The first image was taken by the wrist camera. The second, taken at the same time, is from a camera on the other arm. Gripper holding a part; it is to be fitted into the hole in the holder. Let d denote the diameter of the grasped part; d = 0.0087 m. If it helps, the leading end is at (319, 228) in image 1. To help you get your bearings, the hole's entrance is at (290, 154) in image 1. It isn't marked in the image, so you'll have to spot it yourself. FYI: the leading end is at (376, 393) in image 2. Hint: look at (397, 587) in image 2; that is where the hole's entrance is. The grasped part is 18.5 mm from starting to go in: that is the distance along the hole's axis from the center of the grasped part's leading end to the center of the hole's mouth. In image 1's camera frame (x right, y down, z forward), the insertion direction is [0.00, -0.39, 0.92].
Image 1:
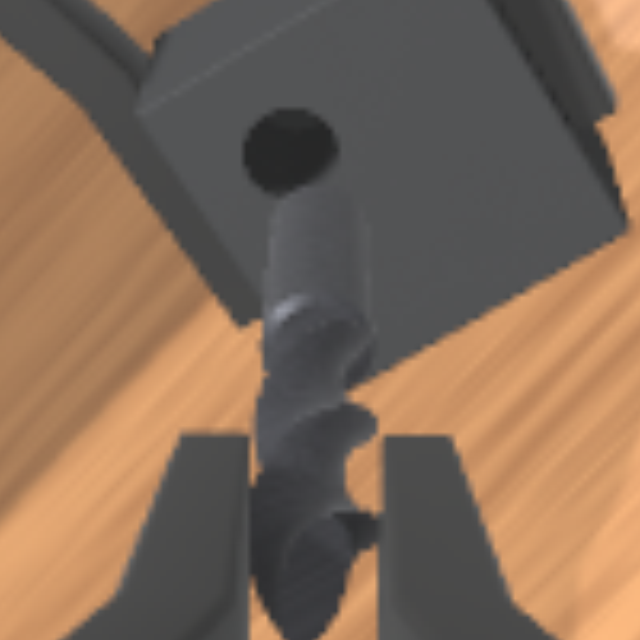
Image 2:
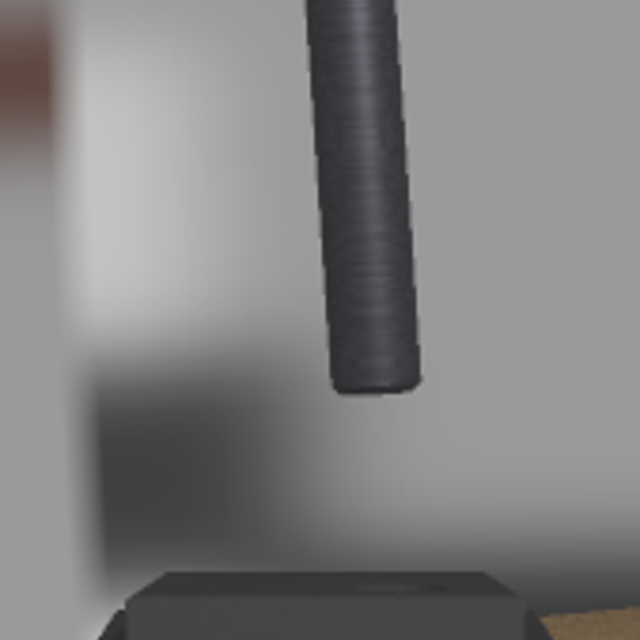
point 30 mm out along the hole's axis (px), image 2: (397, 271)
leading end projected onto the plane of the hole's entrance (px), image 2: (376, 585)
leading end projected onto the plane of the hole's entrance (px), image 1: (321, 165)
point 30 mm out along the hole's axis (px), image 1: (283, 259)
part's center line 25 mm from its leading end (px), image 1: (318, 295)
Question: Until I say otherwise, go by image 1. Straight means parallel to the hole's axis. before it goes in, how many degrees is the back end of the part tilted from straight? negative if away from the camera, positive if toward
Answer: +7°
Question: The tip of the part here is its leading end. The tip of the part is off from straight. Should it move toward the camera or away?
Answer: toward
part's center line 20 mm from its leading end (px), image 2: (363, 185)
